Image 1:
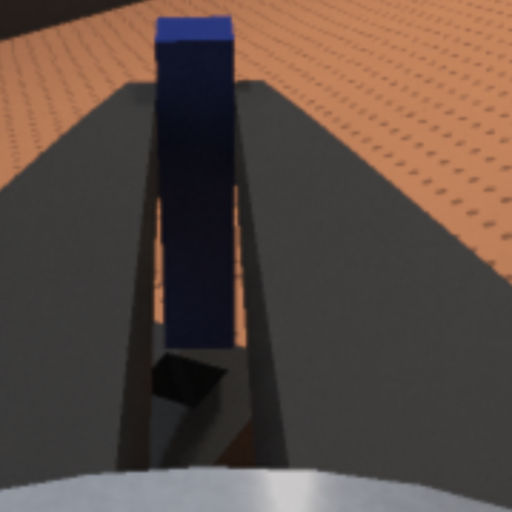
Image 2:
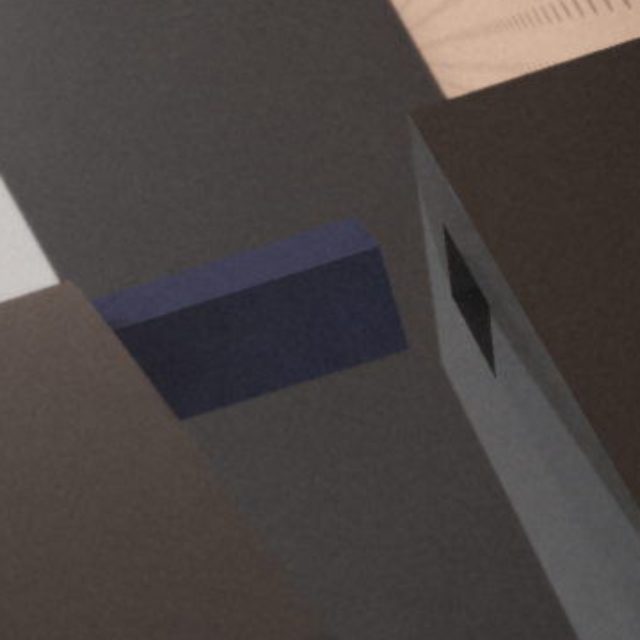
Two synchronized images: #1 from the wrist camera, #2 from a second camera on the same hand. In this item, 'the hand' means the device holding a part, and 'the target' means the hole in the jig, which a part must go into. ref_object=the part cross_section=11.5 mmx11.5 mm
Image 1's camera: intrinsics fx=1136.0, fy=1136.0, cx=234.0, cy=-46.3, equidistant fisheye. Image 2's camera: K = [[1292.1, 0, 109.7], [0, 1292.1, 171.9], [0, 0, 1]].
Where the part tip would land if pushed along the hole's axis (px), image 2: (449, 259)
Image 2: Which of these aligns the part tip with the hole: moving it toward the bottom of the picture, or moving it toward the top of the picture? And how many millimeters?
Down, 4.6 mm
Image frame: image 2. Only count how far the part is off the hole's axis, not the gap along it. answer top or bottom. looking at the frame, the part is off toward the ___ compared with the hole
top
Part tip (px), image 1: (199, 329)
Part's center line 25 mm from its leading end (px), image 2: (154, 352)
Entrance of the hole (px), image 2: (469, 300)
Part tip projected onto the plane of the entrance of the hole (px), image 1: (200, 365)
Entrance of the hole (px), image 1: (180, 379)
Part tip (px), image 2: (381, 280)
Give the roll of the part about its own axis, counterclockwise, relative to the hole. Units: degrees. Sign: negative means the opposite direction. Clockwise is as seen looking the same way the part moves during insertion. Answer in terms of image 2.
+29
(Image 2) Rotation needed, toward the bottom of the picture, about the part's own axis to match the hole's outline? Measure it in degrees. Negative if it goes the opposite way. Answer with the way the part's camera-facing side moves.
+29
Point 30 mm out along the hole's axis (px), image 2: (189, 389)
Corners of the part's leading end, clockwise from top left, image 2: (355, 216), (379, 246), (409, 349), (383, 312)
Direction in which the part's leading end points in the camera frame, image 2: [0.95, -0.31, -0.05]
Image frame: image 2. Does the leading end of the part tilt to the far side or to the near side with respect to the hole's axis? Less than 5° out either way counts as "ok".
ok
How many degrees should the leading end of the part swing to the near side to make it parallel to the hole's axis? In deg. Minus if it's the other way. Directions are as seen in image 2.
-1
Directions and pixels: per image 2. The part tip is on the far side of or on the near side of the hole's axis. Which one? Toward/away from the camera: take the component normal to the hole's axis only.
Far side
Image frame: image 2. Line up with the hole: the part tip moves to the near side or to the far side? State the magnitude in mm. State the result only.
Near side, 2.4 mm
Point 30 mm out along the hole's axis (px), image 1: (176, 223)
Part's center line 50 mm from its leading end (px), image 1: (194, 46)
